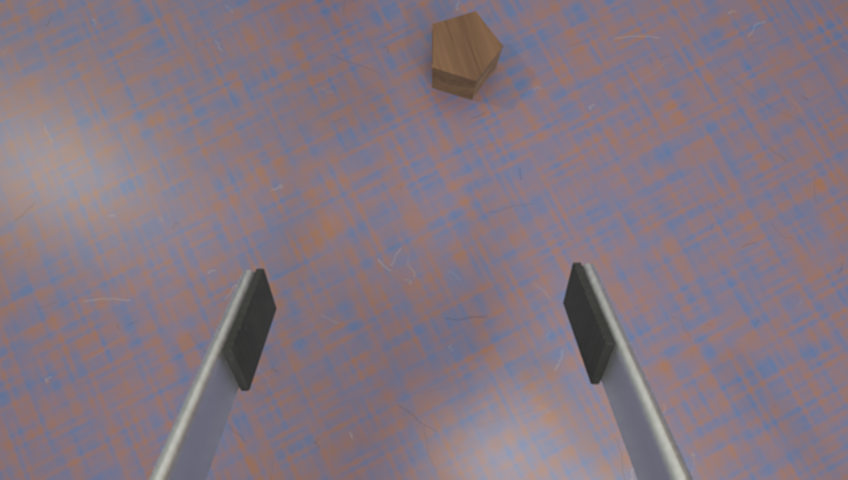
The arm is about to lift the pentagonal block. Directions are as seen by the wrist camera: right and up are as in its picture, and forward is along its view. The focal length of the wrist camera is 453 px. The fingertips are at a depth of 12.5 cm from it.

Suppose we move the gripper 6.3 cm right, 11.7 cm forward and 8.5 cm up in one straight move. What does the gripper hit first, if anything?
The table

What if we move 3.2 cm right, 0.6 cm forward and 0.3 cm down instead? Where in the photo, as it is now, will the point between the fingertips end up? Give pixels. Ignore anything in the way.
[530, 294]

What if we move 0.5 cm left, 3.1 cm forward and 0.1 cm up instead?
[405, 275]
